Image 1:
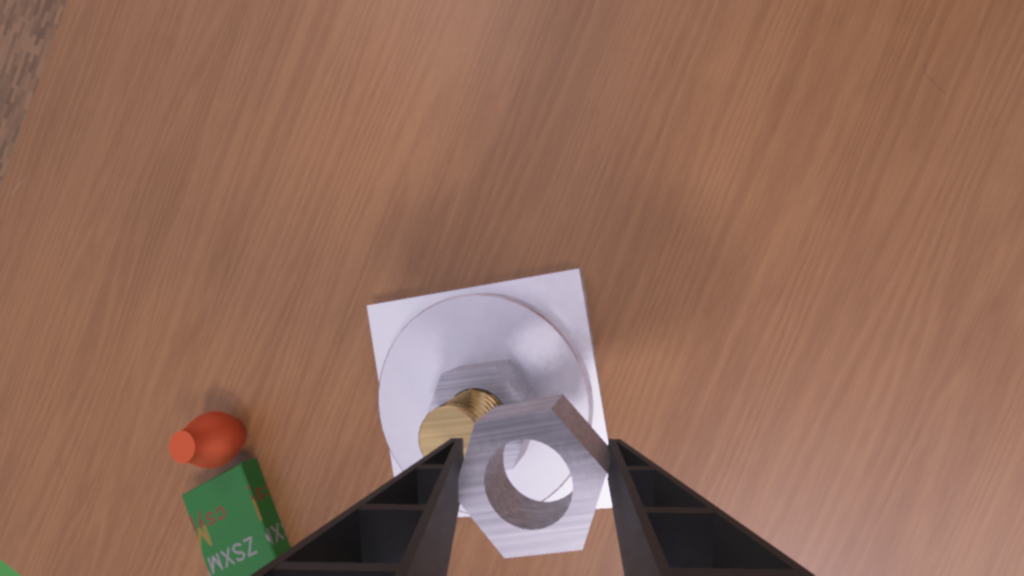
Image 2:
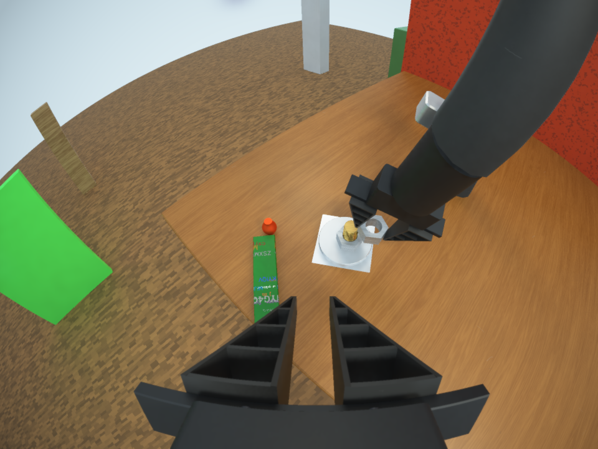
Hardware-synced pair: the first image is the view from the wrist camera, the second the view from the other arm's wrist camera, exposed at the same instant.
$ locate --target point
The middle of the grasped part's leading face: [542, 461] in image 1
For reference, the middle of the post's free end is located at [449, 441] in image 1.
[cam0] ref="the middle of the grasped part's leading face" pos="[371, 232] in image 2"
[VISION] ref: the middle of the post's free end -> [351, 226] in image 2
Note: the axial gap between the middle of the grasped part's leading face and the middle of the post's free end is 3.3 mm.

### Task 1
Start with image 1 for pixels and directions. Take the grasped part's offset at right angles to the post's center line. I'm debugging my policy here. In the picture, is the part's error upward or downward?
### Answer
Downward

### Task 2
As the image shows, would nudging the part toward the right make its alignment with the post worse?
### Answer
Yes

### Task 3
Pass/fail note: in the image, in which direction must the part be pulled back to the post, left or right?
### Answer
Left

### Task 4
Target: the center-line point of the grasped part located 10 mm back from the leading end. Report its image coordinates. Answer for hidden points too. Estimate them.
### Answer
[533, 474]

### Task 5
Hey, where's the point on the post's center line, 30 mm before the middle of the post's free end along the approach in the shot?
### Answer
[400, 478]

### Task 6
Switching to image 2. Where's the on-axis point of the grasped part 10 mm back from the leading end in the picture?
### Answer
[372, 228]

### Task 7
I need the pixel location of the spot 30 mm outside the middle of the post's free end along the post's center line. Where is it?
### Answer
[354, 213]

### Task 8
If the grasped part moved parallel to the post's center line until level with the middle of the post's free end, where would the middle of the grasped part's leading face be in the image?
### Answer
[370, 234]

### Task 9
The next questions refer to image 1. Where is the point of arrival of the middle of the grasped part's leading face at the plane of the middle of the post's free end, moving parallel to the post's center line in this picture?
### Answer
[544, 457]
